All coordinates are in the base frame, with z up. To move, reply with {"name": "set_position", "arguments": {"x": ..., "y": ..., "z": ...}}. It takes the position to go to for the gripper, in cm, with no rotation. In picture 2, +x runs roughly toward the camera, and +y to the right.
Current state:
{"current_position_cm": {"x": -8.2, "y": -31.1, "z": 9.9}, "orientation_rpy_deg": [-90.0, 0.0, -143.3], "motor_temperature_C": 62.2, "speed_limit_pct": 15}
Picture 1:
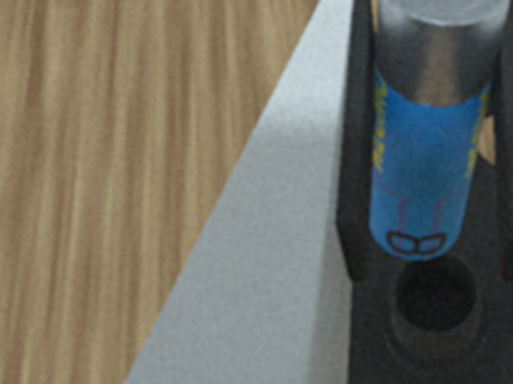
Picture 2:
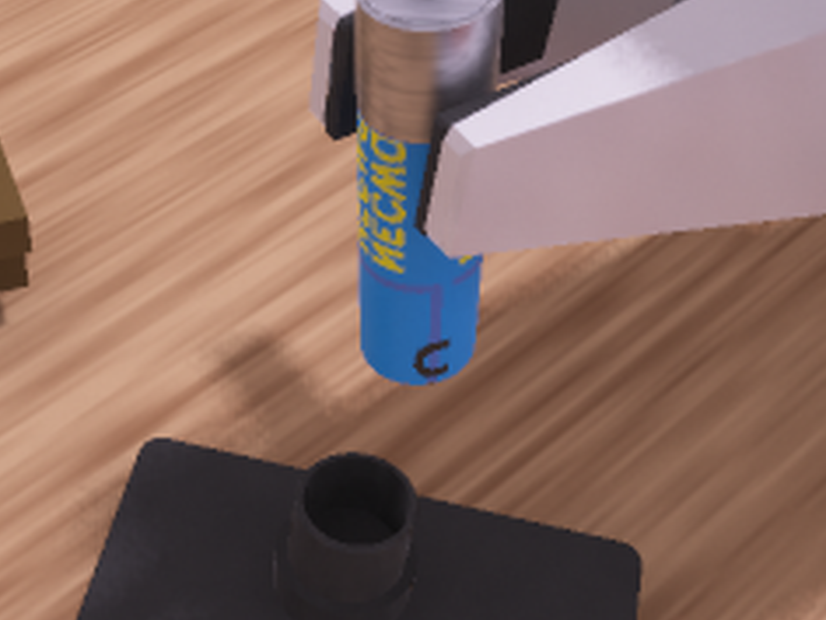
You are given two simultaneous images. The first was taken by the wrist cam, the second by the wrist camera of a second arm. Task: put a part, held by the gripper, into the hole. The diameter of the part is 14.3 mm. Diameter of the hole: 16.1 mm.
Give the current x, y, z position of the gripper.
{"x": -8.2, "y": -31.1, "z": 9.9}
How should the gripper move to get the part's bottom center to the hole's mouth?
{"name": "set_position", "arguments": {"x": -8.3, "y": -31.5, "z": 6.2}}
